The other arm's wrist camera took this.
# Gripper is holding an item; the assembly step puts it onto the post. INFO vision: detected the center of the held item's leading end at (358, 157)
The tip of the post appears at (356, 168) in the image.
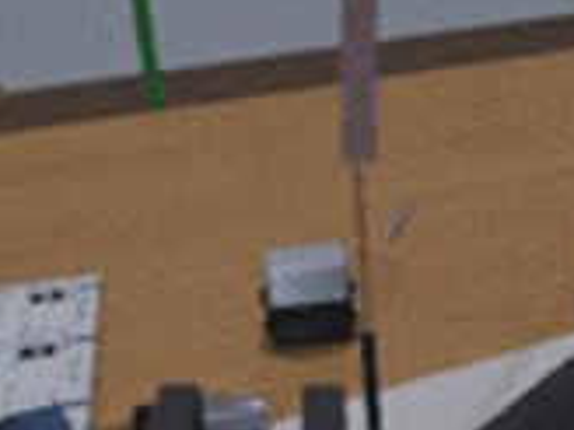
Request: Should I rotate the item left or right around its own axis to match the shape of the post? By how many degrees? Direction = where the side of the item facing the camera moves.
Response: Hard to tell from this view: somewhere between 4° left and 30° right. I'd look again from closer, or from another side.

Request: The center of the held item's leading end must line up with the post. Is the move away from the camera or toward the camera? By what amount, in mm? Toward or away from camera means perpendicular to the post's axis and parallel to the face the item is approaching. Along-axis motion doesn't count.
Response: Hard to tell from this view: somewhere between 5.0 mm away and 18.0 mm away. A closer look or another angle would help.

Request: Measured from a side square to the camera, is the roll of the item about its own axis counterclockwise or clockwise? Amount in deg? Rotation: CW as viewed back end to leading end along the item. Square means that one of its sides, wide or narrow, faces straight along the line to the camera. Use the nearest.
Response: Unclear from this view: somewhere between 21° clockwise and 12° counterclockwise. A closer look or another angle would help.

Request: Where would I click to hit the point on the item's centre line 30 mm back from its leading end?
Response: (358, 37)

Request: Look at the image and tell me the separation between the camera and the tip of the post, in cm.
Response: 28.9 cm

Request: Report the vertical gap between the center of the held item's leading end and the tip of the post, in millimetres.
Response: 5.2 mm

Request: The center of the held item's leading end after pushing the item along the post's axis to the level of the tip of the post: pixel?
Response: (360, 177)
